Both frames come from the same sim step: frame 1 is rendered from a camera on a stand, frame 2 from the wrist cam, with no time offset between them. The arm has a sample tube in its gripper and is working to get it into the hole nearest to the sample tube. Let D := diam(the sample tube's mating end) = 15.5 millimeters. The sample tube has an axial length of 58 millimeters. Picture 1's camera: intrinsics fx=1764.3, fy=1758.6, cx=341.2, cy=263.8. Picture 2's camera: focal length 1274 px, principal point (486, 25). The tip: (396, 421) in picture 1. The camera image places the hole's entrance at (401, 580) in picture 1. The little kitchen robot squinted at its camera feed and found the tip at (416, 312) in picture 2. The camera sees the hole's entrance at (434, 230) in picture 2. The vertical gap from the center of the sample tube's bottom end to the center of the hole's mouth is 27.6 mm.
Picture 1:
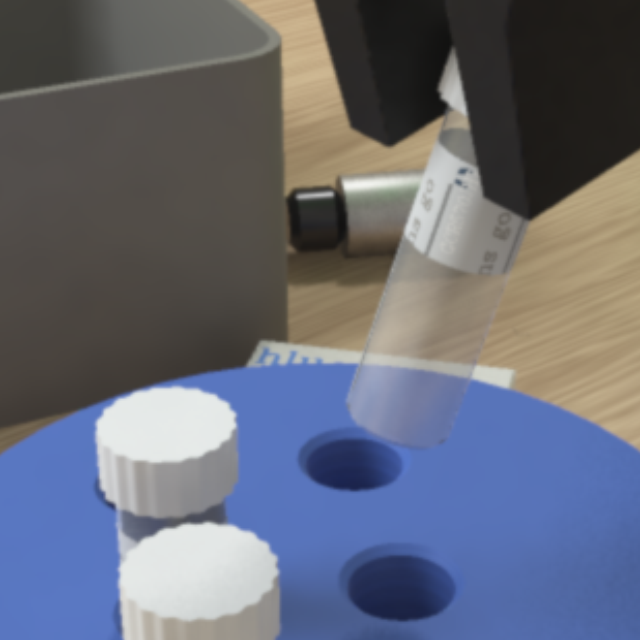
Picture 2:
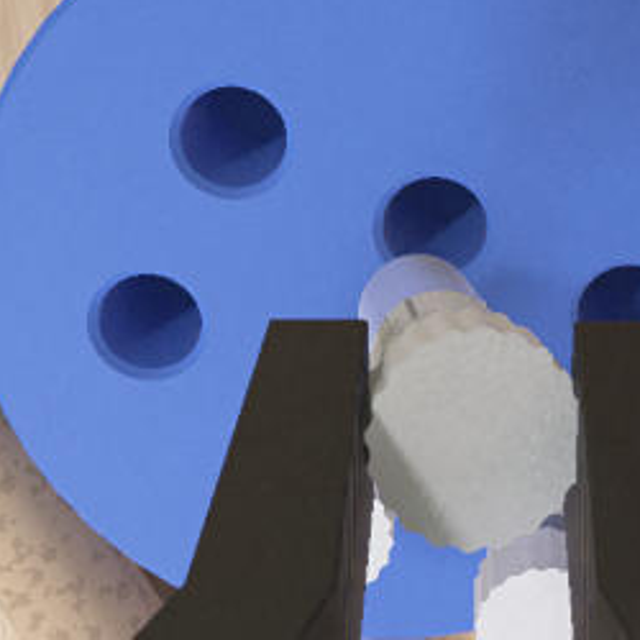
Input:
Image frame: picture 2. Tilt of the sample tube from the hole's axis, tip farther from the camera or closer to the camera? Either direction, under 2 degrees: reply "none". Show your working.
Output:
Tip at (416, 312)
50 mm back along its center line: (464, 413)
If it were straight, that would be at (391, 553)
The difference has a component of 131.3 px closer to the camera
At about 9.48 px/mm, that's 131.3 / 9.48 = 13.9 mm
Its tail end leans asin(13.9 / 50) = 16° that way, so its tip points farther from the camera
=> farther

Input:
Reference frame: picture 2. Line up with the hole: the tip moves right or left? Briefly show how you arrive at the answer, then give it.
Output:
Tip at (416, 312), hole at (434, 230)
Gap along the axis ≈ 27.6 mm
Pushed straight in, it lands at (425, 230)
Its miss has a component of 9.4 px left
Scale that way ≈ 6.53 px/mm
Offset = 9.4 / 6.53 = 1.4 mm
=> right

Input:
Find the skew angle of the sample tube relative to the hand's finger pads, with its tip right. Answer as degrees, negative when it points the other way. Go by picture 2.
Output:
-8

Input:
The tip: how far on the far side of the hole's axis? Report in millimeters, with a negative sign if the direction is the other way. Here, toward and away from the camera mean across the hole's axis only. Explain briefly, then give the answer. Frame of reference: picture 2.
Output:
Picture 2: tip at (416, 312), hole at (434, 230)
Picture 1: tip at (396, 421), hole at (401, 580)
Let g be the gap along the axis, d the offset away from picture 2's camera, and s the offset to the right in picture 2
s ≈ -1.4 mm
In picture 2 it looks 10.9 mm out along the axis: 0.39 g + 0.92 d + 0.01 s = 10.9
In picture 1 it looks 22.5 mm out along the axis: 0.79 g - 0.34 d - 0.51 s = 22.5
Solving: g = 27.6 mm, d = 0.1 mm
=> 0.1

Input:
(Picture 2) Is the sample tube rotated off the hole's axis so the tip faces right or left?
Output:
left

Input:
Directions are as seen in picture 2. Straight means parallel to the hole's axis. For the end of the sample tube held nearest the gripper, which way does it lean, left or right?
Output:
right
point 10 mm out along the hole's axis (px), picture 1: (402, 526)
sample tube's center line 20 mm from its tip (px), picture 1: (439, 301)
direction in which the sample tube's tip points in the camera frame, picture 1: [-0.29, 0.87, 0.40]
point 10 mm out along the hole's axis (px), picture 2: (432, 256)
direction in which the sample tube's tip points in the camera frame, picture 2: [-0.14, 0.03, 0.99]
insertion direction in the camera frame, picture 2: [-0.01, -0.24, 0.97]
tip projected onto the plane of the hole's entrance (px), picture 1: (395, 576)
